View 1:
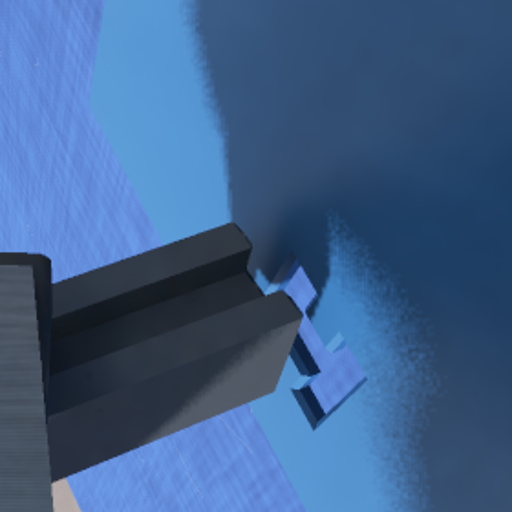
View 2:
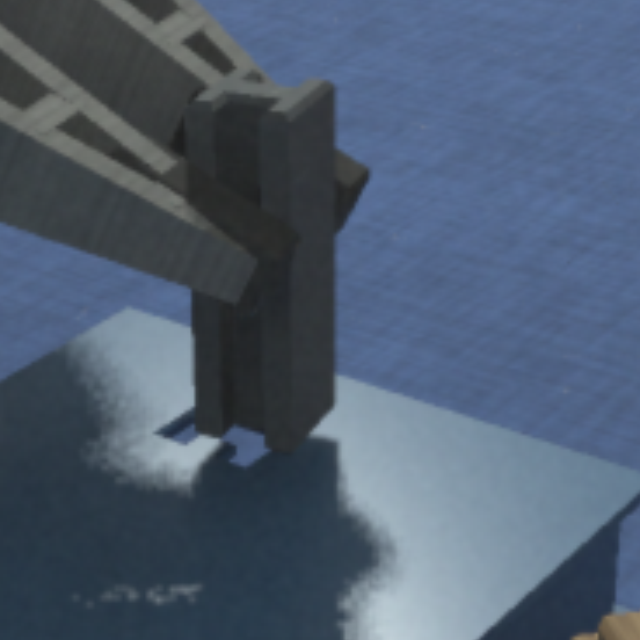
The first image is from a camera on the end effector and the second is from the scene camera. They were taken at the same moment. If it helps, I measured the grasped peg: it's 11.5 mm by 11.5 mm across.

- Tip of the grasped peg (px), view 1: (260, 306)
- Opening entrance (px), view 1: (303, 345)
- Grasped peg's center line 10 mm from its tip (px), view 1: (163, 343)
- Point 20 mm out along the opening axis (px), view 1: (102, 425)
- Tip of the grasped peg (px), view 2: (265, 424)
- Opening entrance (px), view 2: (233, 426)
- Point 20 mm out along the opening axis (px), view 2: (229, 263)
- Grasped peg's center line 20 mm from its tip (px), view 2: (263, 258)
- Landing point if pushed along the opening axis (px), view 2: (266, 439)
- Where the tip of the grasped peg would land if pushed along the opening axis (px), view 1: (279, 299)
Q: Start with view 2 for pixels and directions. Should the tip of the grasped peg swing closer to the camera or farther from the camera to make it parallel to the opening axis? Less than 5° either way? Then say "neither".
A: neither
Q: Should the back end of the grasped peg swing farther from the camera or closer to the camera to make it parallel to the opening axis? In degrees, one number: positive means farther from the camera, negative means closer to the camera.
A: 0
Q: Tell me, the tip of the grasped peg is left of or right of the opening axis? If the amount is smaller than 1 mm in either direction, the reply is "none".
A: Right
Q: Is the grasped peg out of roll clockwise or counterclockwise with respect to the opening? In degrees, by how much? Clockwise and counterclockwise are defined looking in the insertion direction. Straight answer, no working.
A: 11° counterclockwise
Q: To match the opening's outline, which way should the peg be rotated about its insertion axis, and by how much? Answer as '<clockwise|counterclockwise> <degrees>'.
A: clockwise 11
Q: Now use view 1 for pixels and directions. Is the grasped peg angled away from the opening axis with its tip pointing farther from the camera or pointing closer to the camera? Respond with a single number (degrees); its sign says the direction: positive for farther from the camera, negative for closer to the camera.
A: 0
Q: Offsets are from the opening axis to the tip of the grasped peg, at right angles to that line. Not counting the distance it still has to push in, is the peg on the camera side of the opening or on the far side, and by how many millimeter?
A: On the far side, 1.0 mm.
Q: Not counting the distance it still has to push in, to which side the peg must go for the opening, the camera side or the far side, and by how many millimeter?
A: To the camera side, 1.0 mm.
